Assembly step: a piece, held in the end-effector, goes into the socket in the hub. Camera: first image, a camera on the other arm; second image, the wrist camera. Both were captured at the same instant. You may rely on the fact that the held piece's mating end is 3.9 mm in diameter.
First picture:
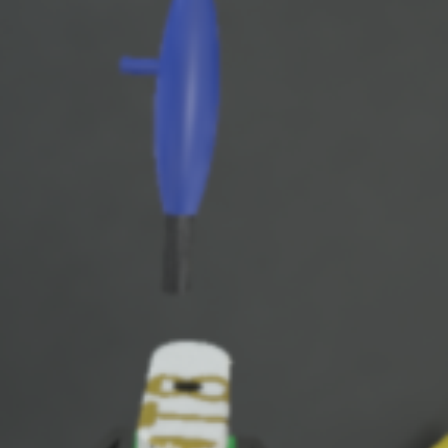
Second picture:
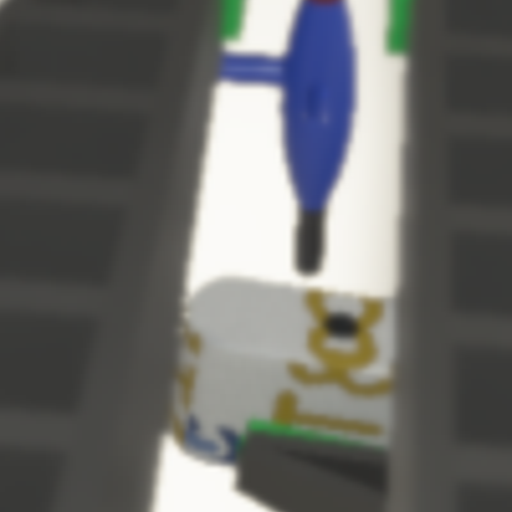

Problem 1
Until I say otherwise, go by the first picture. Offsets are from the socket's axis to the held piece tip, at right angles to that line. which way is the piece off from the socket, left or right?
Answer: left
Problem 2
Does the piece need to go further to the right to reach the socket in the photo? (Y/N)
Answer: Y
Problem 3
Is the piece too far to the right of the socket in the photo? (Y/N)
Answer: N
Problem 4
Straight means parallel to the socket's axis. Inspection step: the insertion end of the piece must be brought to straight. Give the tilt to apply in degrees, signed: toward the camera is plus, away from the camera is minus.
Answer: -7°
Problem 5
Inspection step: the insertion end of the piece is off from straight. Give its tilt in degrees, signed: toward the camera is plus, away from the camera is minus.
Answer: 7°
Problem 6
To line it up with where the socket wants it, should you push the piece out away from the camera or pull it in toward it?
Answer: Pull in
